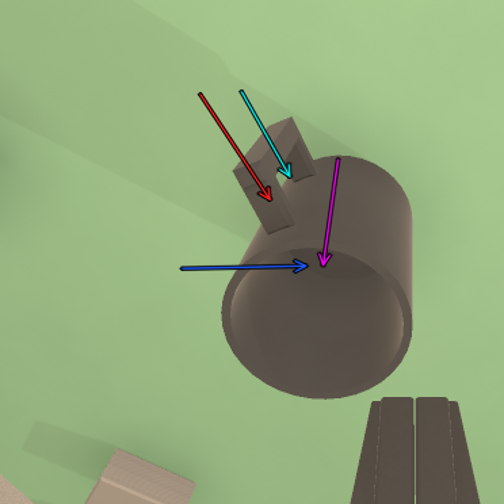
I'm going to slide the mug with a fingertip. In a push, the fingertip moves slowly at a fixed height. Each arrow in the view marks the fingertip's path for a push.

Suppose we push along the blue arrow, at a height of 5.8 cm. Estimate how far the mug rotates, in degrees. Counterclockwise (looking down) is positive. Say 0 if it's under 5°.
0
